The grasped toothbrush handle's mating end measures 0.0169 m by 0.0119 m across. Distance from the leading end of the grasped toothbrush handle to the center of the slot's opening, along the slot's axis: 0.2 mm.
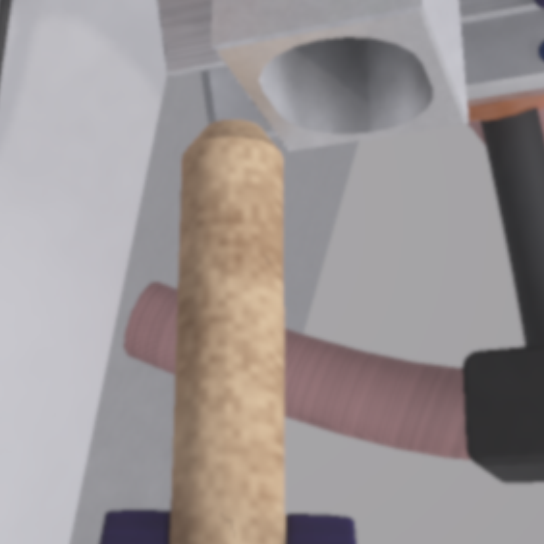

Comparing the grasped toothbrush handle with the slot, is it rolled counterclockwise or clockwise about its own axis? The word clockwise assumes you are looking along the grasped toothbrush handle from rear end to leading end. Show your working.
Across its leading end, its midline runs from (203, 138) to (263, 138)
Matched to the slot, that would run from (205, 142) to (261, 134)
So it's rolled about 17° clockwise
=> Clockwise

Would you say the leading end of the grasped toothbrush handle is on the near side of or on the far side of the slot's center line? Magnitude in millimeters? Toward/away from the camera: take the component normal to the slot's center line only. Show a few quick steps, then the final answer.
Leading end at (233, 138), slot at (347, 89)
Gap along the axis ≈ 0.2 mm
Pushed straight in, it lands at (233, 137)
Its miss has a component of 44.3 px to the far side
Scale that way ≈ 3.96 px/mm
Offset = 44.3 / 3.96 = 11.2 mm
=> 11.2 mm to the far side
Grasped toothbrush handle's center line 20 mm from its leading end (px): (231, 296)
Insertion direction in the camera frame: [0.03, -0.93, 0.37]
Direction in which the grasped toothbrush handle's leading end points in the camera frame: [0.04, -0.93, 0.38]
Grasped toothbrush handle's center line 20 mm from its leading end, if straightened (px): (233, 296)
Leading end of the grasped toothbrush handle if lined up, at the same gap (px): (347, 91)
